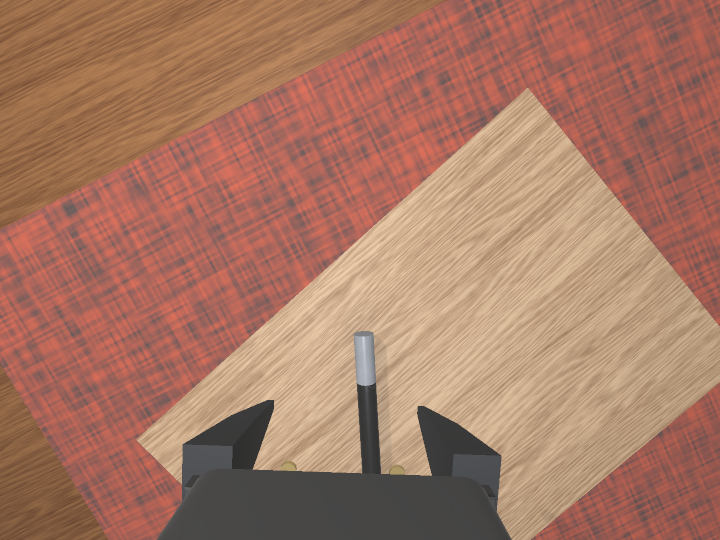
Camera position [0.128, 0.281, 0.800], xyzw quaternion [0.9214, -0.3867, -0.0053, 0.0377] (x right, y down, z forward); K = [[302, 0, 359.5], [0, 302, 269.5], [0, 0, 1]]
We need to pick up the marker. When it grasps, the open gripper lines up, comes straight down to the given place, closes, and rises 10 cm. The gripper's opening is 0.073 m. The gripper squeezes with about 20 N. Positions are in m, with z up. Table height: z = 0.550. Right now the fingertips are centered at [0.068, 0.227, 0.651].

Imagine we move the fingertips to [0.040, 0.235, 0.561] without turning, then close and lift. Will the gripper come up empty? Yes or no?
Yes

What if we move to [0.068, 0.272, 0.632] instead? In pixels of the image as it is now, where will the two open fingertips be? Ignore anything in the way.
[224, 333] and [354, 338]

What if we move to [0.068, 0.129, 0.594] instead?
[395, 454] and [495, 458]

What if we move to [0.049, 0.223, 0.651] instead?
[253, 435] and [396, 441]

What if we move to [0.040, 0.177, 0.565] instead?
[324, 414] and [415, 417]

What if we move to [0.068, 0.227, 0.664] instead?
[266, 418] and [423, 424]

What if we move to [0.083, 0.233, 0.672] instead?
[275, 395] and [442, 401]

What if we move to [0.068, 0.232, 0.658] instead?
[262, 404] and [413, 410]
